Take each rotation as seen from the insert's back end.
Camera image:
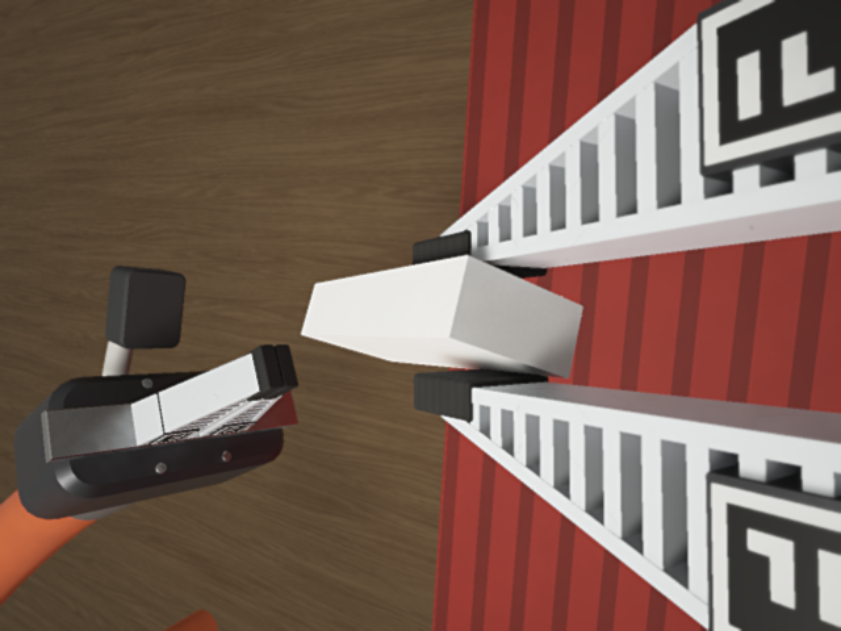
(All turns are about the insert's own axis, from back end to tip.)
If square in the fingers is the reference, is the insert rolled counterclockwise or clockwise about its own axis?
clockwise
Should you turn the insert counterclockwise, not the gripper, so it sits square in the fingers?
yes
